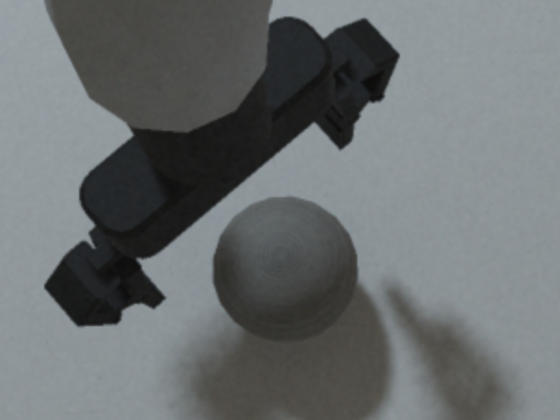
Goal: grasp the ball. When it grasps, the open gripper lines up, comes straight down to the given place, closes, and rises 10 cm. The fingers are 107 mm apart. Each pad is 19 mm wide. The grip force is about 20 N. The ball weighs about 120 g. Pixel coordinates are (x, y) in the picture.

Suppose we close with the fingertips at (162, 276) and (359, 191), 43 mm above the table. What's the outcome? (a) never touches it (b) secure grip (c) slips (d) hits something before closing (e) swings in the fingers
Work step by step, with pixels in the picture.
Way in: clear.
The fingers overlap it by 28 mm from their tips.
Width at the pads: 67 mm
Once gripped, the pads press on it about 20° from head-on.
Weight: about 120 g
Center of mass: (285, 269), 20 mm horizontally from the middle of where it's gripped
The pads can hold that.
Answer: b
